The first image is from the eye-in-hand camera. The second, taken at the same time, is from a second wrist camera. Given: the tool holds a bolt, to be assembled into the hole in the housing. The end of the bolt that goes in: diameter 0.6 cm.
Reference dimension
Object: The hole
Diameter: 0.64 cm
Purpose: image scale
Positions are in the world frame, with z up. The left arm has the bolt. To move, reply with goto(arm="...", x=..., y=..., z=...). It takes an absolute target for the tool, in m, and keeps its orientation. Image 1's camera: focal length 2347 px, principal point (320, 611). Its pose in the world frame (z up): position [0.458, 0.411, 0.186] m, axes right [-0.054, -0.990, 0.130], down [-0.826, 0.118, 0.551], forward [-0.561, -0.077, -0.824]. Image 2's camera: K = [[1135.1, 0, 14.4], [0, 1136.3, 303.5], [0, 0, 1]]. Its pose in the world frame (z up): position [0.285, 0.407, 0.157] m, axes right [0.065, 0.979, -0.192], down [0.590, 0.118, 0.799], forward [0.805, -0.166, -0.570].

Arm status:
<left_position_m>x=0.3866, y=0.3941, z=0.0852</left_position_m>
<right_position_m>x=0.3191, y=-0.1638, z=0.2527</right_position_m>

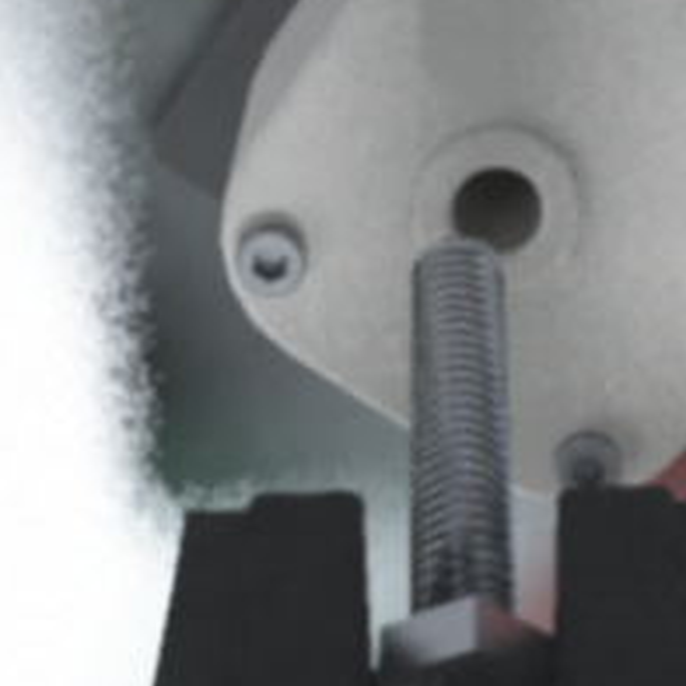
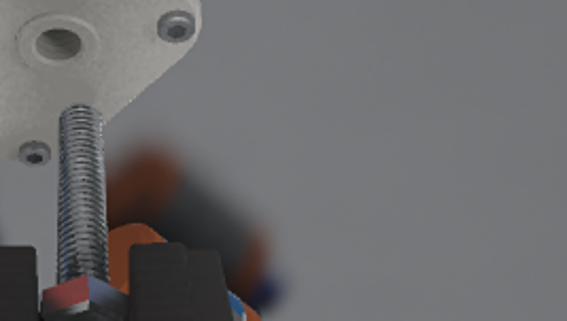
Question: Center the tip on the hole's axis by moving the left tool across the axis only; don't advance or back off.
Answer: goto(arm="left", x=0.3864, y=0.3912, z=0.0857)

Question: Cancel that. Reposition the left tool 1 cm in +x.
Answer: goto(arm="left", x=0.3966, y=0.3941, z=0.0852)
